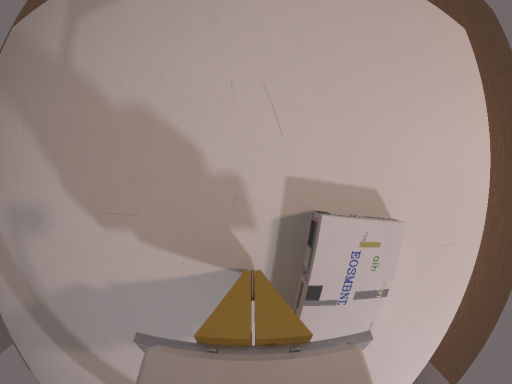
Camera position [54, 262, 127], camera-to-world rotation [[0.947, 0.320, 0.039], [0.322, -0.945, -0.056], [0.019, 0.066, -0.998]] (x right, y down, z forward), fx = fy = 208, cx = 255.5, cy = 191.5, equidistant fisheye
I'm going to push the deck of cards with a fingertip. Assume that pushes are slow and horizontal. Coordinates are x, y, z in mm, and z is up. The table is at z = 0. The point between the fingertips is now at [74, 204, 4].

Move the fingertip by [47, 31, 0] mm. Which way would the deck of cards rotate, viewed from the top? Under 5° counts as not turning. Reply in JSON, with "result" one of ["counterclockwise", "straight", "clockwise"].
{"result": "clockwise"}
